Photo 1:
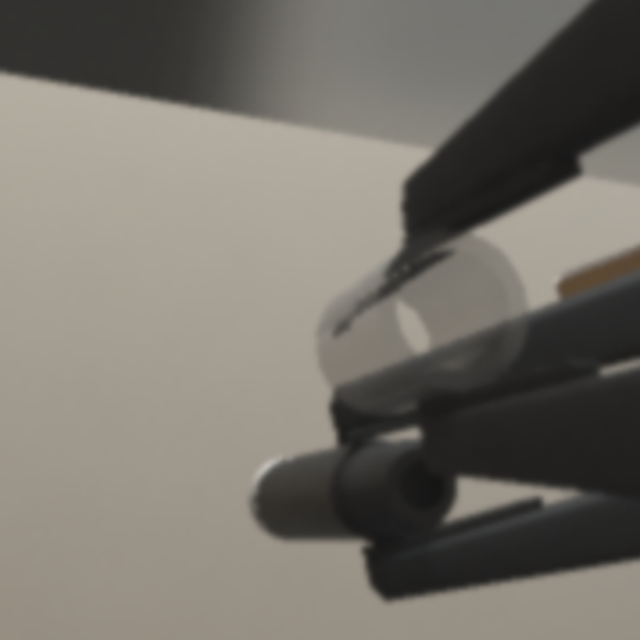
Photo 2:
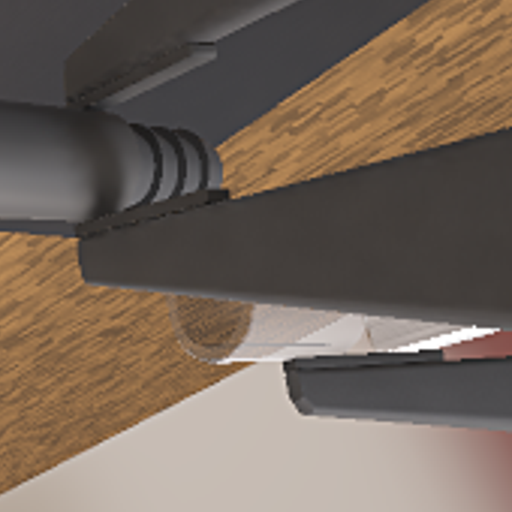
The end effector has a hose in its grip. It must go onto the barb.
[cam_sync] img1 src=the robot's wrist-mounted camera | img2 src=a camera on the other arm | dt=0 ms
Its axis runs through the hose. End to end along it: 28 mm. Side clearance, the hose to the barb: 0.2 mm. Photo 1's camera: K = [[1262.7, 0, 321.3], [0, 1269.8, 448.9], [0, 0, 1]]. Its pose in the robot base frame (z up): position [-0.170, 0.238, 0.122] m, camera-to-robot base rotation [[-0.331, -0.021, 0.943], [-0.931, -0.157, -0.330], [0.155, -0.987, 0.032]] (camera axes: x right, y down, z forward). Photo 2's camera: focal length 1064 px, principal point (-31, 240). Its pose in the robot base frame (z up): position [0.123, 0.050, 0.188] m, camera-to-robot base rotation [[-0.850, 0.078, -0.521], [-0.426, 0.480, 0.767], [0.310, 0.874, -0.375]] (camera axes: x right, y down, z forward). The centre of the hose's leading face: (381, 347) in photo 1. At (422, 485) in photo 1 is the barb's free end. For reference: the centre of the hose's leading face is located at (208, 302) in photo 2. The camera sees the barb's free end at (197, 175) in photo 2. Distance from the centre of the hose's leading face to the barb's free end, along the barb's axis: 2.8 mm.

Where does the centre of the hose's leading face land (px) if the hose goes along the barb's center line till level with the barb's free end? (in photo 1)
(375, 349)
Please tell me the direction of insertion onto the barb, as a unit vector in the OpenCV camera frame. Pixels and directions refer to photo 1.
[-0.26, 0.06, 0.96]
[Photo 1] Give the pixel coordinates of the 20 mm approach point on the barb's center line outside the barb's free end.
(474, 480)
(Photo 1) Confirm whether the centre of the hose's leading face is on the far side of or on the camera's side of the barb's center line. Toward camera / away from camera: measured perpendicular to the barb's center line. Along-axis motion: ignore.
Camera's side
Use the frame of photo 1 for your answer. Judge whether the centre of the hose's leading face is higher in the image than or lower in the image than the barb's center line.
Higher
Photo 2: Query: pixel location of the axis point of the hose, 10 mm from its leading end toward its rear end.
(250, 303)
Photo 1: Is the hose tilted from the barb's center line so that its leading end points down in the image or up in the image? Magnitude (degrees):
1° down
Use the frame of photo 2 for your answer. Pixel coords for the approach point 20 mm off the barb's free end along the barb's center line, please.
(279, 181)
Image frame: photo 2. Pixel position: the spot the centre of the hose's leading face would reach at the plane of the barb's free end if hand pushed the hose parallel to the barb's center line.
(196, 302)
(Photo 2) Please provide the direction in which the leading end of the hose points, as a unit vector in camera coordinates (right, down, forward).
[-0.84, -0.04, -0.54]
